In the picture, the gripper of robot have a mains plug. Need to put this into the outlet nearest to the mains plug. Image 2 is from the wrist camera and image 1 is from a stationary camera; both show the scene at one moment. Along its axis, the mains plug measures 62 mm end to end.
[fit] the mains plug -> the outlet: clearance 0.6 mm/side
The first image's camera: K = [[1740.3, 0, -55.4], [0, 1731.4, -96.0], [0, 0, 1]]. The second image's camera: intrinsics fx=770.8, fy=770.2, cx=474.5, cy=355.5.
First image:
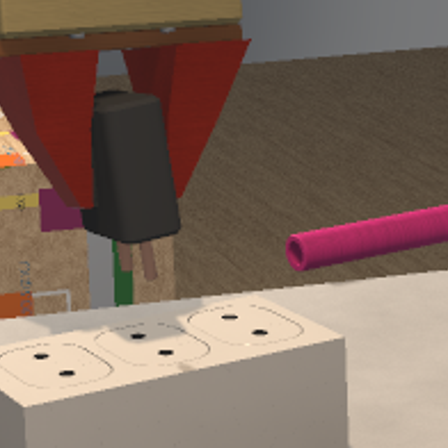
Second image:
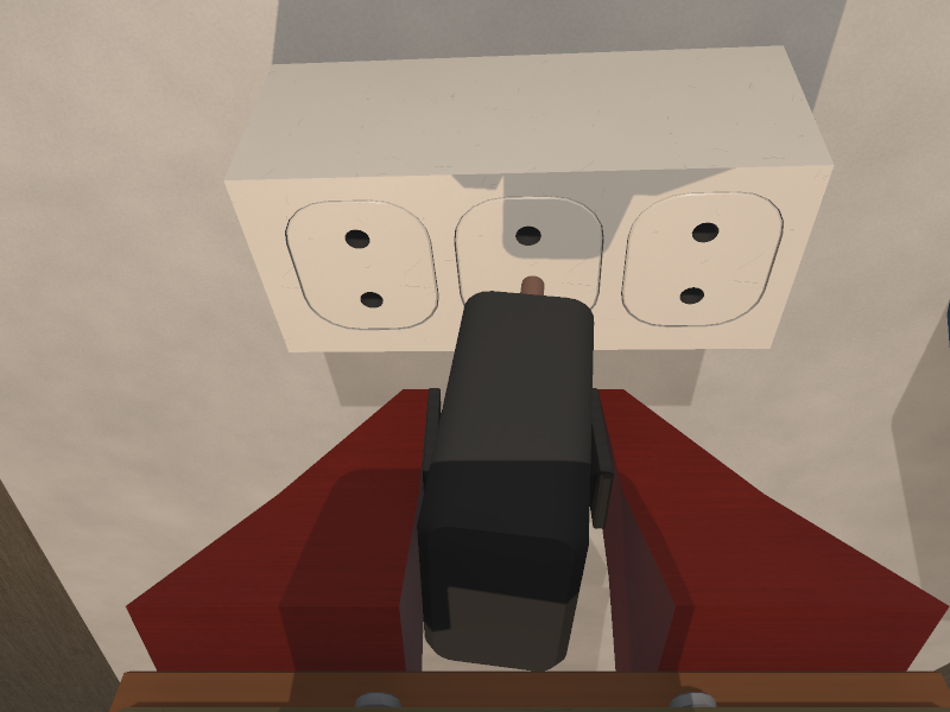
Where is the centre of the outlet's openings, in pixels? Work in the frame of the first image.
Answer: (151, 344)
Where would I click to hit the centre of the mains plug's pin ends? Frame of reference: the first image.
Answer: (139, 274)
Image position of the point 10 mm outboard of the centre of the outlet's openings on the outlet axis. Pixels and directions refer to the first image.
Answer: (150, 315)
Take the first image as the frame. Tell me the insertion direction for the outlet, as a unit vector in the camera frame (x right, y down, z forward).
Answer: [0.05, 0.99, 0.09]
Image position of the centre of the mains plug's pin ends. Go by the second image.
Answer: (530, 320)
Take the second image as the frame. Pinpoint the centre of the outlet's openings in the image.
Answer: (528, 268)
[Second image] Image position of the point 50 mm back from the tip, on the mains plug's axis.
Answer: (505, 533)
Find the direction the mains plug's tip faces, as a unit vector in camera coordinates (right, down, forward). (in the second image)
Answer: [0.13, -0.68, 0.72]
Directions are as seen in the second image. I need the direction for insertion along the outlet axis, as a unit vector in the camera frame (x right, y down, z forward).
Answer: [0.04, -0.76, 0.64]
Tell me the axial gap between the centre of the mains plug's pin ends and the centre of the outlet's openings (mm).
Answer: 22.6 mm
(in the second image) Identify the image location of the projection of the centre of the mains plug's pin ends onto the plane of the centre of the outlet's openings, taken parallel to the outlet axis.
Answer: (530, 245)
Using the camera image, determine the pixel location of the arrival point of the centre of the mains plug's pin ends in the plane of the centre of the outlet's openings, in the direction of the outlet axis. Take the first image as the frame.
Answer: (142, 338)
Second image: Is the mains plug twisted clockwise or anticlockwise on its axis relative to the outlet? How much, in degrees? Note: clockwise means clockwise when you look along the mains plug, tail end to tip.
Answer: clockwise, 4°
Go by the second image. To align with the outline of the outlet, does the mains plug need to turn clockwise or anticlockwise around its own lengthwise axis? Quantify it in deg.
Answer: anticlockwise, 4°
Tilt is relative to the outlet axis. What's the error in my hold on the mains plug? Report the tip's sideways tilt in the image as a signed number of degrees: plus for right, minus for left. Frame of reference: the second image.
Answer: 4°
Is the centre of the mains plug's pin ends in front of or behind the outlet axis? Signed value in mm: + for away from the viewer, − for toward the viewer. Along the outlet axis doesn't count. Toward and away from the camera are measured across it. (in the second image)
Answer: -6.9
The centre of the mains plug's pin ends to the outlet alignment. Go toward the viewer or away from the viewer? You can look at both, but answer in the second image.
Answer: away
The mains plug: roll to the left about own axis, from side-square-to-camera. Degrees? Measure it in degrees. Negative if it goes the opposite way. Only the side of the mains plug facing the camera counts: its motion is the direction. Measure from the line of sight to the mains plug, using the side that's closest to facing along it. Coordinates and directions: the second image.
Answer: 2
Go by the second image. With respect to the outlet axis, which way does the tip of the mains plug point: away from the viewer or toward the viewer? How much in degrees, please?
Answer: away, 7°
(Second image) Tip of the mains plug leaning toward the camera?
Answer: No
